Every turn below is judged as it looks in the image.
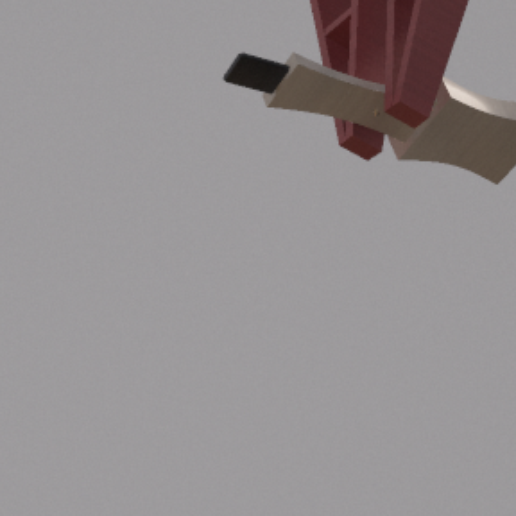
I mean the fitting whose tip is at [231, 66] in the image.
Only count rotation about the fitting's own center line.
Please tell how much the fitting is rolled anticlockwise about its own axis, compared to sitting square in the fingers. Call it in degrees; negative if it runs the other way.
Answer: 17
